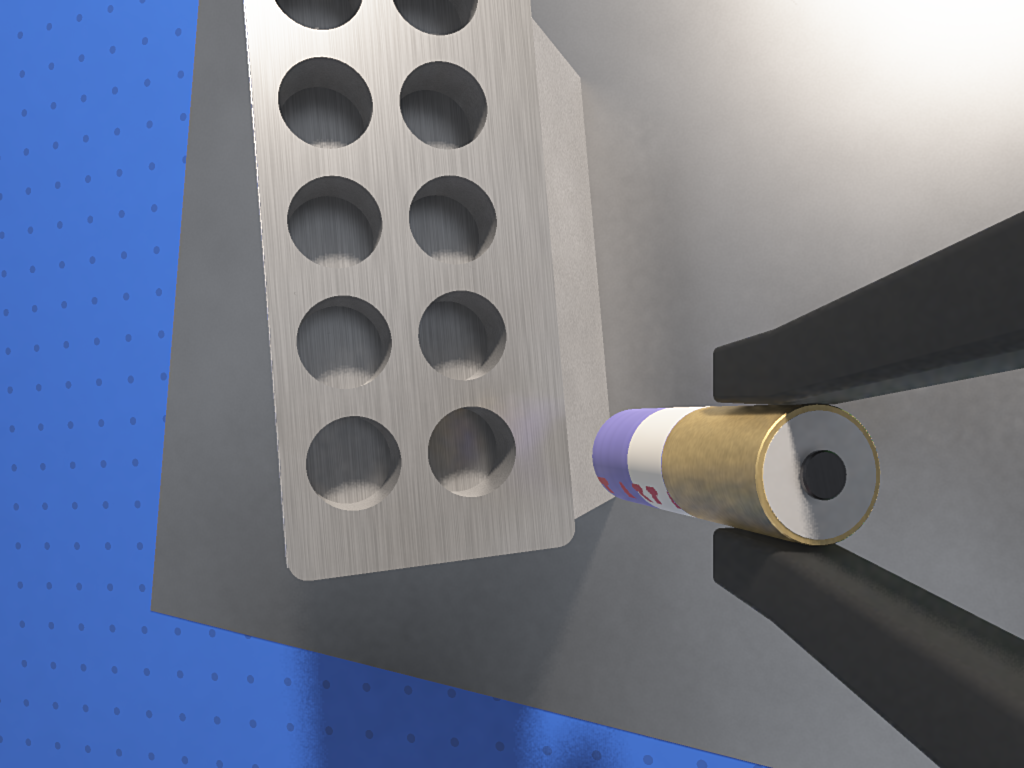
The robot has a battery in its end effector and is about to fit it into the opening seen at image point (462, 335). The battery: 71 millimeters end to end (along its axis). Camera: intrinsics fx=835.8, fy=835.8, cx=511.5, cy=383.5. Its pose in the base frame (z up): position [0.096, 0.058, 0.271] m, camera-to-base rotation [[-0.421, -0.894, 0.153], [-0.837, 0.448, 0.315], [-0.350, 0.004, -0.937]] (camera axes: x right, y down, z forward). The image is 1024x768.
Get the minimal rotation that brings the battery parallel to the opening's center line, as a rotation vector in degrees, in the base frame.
[2, 0, 0]
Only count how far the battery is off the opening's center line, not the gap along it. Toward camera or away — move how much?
32 mm toward the camera.
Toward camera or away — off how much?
32 mm away from the camera.
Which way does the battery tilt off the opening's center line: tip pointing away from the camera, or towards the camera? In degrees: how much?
2° away
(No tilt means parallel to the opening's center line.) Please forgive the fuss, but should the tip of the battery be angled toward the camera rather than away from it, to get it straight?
Yes
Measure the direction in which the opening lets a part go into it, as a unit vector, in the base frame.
[0.22, 0.56, -0.80]
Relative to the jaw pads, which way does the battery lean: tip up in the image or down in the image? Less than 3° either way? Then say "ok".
ok
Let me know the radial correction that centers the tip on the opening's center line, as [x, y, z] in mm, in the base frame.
[39.0, 12.9, 19.7]
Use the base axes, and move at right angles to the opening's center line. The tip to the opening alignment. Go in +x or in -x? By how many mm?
39 mm +x
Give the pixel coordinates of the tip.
[635, 455]
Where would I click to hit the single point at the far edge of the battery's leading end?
[677, 449]
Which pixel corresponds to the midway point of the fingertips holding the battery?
[746, 464]
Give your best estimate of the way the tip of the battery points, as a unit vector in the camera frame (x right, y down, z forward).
[-0.25, 0.04, 0.97]
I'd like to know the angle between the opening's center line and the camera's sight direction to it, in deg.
14
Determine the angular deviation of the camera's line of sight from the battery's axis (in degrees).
23
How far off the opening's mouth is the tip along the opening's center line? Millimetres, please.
Unclear from nearly end-on: about 12 to 33 mm. A look from the side would settle it.
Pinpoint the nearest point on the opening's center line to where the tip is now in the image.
[484, 325]
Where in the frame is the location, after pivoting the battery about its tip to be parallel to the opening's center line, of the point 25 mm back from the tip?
[687, 459]
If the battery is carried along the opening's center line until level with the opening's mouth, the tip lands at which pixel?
[600, 452]
